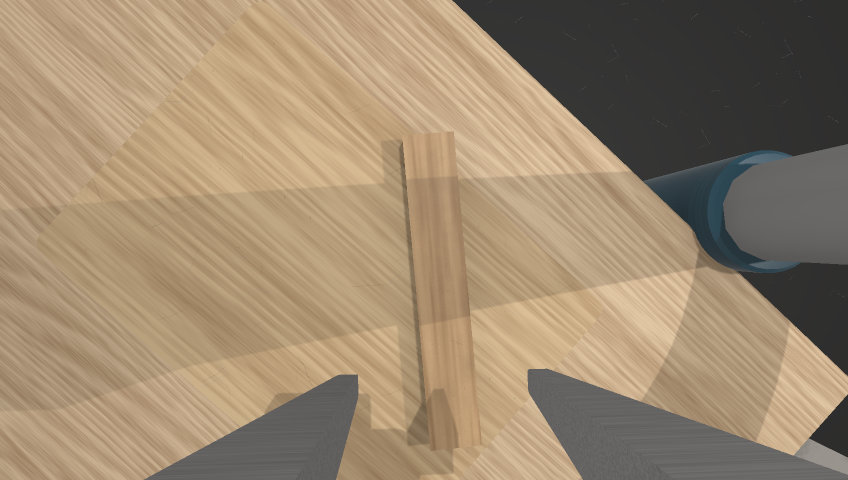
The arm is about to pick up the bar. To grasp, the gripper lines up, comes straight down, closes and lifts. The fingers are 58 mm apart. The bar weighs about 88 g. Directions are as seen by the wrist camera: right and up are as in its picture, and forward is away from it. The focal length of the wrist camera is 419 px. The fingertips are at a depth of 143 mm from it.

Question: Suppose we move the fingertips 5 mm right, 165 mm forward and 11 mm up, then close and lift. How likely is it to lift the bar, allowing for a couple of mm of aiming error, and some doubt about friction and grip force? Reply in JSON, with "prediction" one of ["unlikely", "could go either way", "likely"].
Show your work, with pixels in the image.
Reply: Open fingertips: (400, 292) and (478, 290)
Their height above the table: 7 mm
Way in: clear.
The fingers overlap it by 11 mm from their tips.
Width at the pads: 36 mm
Once gripped, the pads press on it head-on.
Weight: about 88 g
Center of mass: (441, 289), 2 mm horizontally from the middle of where it's gripped
The pads can hold that.
Answer: {"prediction": "likely"}
